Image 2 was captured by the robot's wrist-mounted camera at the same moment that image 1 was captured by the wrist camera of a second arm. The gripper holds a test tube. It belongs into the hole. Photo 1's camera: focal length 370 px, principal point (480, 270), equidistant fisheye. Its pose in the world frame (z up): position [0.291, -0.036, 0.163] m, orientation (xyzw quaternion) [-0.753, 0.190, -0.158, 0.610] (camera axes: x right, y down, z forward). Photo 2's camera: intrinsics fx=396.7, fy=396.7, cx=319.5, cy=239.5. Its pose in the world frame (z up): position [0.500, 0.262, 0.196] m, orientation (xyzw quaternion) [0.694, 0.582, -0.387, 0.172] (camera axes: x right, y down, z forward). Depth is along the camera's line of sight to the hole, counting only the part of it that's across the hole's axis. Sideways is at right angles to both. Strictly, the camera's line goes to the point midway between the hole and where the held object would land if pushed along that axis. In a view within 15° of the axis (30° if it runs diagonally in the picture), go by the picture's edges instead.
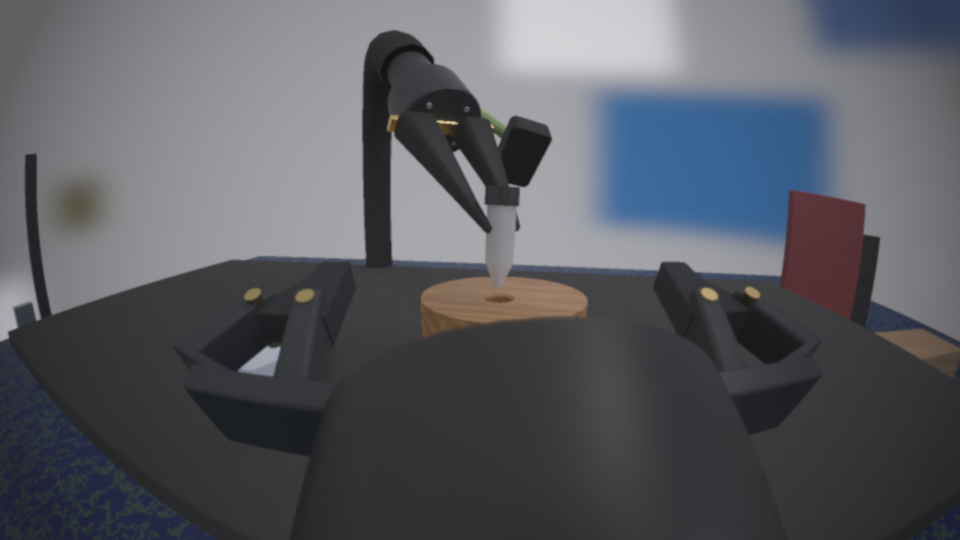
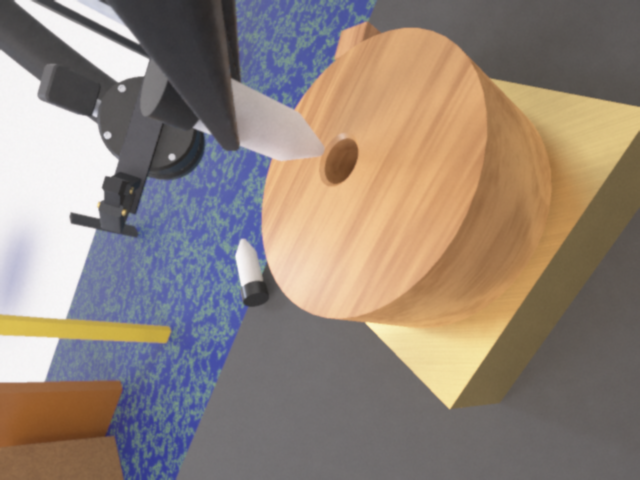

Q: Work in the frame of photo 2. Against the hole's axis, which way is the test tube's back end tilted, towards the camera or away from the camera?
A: towards
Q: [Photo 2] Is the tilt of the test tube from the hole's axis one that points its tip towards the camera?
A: no
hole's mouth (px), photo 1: (498, 297)
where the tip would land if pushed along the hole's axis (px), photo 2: (335, 157)
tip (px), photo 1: (497, 286)
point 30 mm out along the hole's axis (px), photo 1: (499, 253)
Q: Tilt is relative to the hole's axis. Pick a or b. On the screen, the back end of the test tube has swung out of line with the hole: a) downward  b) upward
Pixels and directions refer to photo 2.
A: a
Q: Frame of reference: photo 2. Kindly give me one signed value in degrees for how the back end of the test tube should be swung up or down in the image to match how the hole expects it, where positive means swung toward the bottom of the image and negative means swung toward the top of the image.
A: -2°
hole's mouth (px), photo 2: (338, 159)
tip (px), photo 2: (320, 150)
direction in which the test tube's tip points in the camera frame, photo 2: [0.73, 0.17, 0.67]
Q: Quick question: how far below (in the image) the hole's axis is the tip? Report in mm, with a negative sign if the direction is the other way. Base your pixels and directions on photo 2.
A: -0.2
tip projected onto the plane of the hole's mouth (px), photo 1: (497, 298)
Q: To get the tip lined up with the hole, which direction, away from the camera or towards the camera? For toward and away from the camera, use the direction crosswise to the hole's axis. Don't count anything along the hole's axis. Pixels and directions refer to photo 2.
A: towards
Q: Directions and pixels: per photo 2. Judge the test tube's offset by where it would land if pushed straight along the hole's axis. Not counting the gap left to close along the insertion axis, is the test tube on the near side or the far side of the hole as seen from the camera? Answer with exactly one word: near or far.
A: far
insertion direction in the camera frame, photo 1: [-0.01, 0.98, 0.21]
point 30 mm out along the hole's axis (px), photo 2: (278, 130)
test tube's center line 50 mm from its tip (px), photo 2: (203, 99)
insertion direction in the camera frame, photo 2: [0.74, 0.21, 0.64]
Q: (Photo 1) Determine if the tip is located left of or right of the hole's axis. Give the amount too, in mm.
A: left, 0.5 mm
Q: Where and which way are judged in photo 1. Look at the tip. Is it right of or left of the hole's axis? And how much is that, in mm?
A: left, 0.5 mm
